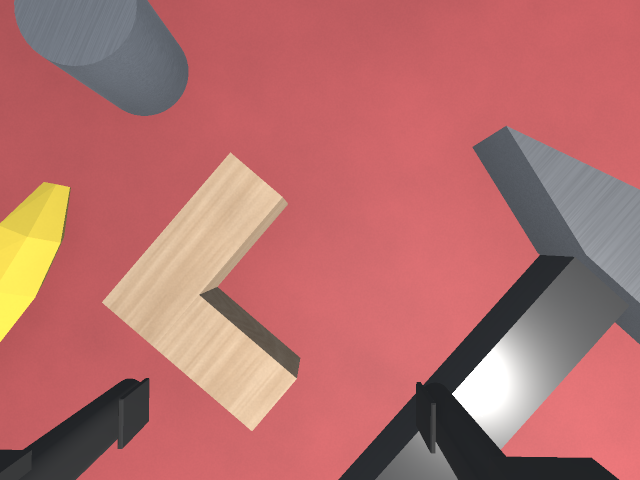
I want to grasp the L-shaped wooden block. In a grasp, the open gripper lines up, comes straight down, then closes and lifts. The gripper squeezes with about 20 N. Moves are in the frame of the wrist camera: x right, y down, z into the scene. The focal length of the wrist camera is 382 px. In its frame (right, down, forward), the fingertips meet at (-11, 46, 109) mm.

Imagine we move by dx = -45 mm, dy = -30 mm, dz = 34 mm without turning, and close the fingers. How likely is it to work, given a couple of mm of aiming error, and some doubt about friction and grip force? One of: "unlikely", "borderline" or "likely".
likely
